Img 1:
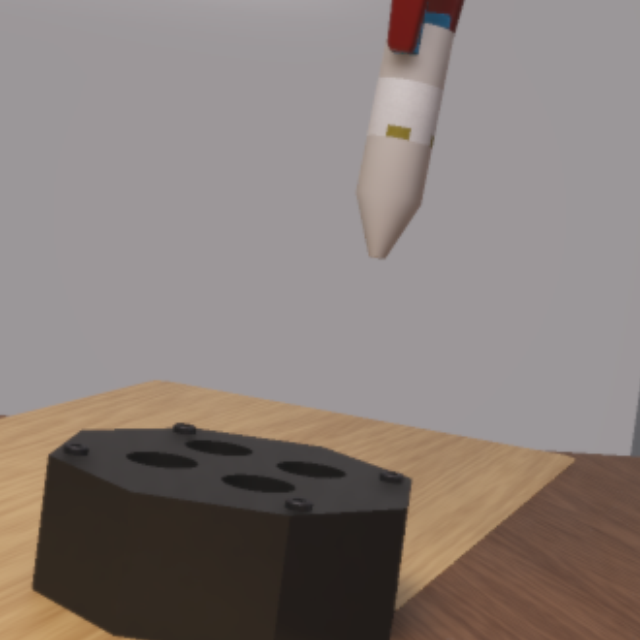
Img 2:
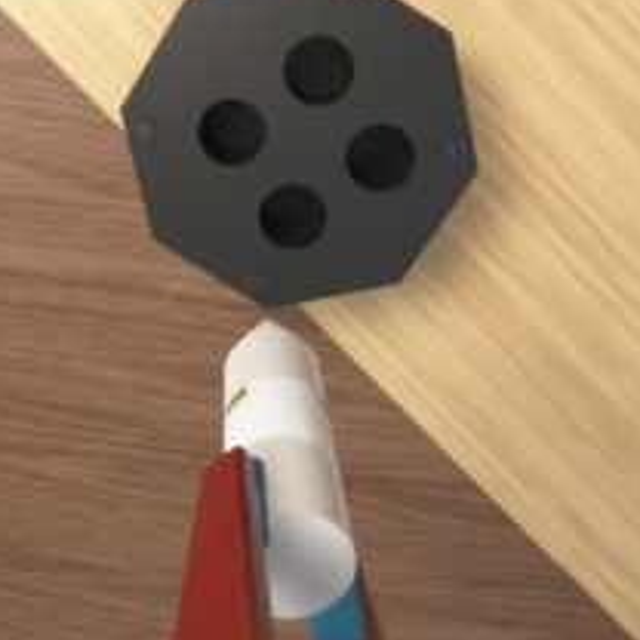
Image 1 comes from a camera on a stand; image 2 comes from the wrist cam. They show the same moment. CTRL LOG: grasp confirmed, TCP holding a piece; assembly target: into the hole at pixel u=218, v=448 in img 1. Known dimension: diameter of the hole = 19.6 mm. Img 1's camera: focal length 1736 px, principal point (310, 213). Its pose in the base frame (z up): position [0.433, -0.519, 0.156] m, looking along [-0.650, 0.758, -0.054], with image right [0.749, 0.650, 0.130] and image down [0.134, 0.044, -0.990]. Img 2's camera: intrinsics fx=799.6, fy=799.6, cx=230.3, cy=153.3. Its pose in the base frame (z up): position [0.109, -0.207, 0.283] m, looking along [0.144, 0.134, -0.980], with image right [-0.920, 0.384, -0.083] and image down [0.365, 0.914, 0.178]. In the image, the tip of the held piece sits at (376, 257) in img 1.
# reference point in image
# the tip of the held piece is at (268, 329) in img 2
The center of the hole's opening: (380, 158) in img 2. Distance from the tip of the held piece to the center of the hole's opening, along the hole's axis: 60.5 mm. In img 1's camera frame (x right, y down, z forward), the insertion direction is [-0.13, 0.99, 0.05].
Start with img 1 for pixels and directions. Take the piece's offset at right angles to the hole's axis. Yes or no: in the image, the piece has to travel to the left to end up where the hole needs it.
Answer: Yes

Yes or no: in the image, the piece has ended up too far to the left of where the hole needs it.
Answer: No

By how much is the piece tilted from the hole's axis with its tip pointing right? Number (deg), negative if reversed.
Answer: -4

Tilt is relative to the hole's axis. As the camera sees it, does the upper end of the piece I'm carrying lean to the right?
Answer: Yes

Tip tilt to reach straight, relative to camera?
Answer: 7° away from the camera.

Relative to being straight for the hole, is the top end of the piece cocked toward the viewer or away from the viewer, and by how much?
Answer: Away from the viewer, 7°

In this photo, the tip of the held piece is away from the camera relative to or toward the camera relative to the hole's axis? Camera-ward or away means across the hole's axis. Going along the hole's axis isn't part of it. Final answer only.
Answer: Toward

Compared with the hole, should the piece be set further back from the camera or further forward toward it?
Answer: Further back
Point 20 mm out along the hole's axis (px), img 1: (227, 378)
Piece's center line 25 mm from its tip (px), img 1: (394, 168)
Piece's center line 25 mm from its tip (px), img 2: (274, 397)
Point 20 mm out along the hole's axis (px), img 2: (388, 172)
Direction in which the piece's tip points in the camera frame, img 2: [0.00, -0.29, 0.96]
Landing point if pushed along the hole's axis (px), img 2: (276, 247)
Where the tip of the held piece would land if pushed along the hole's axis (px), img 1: (348, 474)

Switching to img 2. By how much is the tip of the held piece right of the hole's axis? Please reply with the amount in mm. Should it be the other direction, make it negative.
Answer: -29
